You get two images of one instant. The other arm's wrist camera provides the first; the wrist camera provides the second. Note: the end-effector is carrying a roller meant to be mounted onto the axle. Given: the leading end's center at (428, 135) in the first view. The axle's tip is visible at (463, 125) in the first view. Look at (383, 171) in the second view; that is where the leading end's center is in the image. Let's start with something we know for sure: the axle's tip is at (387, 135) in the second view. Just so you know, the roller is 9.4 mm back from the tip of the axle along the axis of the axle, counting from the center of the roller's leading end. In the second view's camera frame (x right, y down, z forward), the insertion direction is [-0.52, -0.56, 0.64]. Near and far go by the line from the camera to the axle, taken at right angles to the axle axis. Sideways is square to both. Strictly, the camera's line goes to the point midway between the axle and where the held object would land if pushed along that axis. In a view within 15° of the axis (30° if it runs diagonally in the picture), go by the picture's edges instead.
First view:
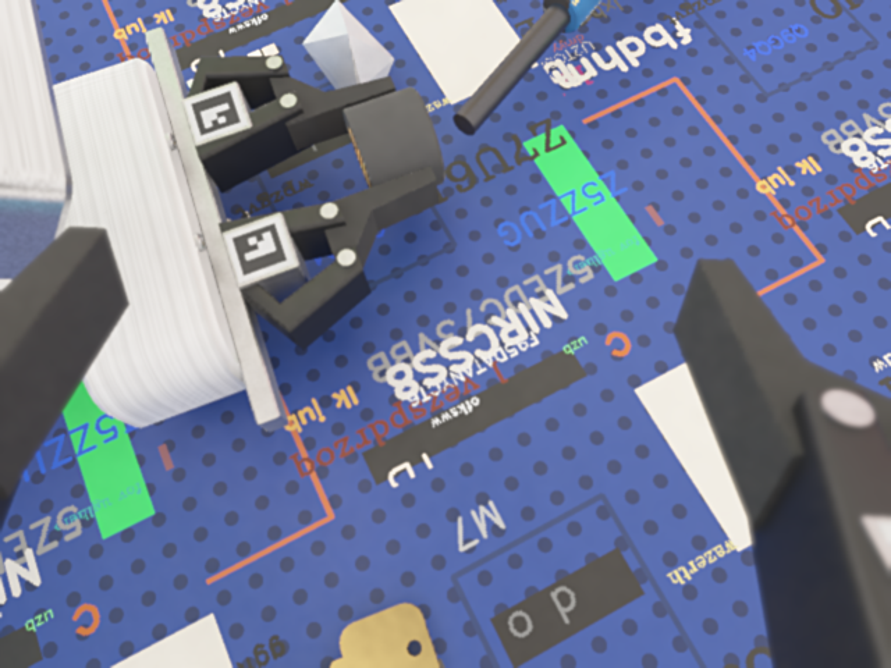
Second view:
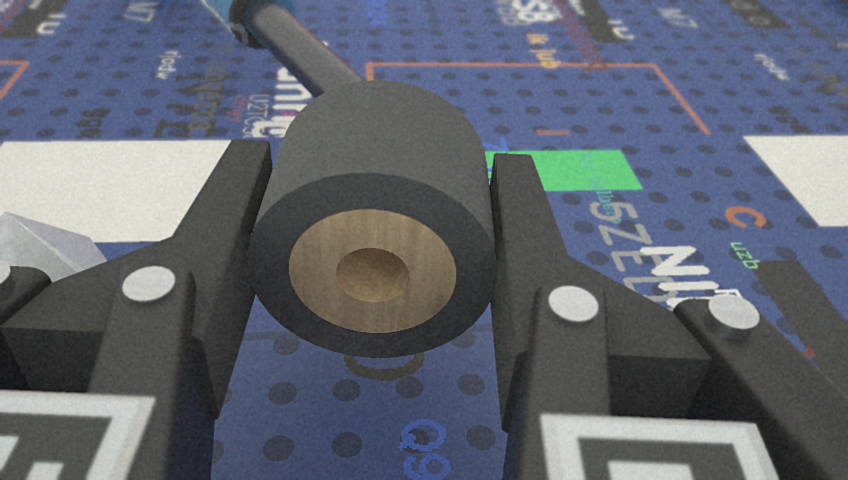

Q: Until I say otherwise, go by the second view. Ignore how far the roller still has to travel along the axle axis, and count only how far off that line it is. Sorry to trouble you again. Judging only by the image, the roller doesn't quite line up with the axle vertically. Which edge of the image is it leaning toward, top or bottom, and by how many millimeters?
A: Bottom, 4.2 mm
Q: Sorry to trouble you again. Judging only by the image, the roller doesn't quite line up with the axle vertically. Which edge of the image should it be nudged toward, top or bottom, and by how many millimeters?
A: Top, 4.2 mm
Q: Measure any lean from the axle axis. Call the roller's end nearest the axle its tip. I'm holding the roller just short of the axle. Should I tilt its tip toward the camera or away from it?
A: Toward the camera.
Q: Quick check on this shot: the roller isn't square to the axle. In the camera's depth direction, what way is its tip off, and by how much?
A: Away from the camera, 21°
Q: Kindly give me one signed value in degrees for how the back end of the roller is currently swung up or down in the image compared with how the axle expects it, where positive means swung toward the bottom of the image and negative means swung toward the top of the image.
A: +25°
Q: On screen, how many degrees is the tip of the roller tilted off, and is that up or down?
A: 25°, up
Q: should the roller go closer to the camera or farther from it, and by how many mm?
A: farther from the camera, 4.2 mm
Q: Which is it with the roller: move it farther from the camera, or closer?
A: Move it farther from the camera, 4.2 mm.
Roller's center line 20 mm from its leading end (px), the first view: (365, 157)
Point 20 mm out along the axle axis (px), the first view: (423, 171)
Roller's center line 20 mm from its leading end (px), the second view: (373, 267)
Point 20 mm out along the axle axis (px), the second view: (459, 204)
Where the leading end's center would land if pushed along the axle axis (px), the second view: (353, 140)
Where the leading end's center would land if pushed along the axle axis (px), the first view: (447, 114)
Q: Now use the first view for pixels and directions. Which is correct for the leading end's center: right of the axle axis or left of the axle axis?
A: Left
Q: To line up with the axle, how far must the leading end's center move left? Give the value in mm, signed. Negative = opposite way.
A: -5.7
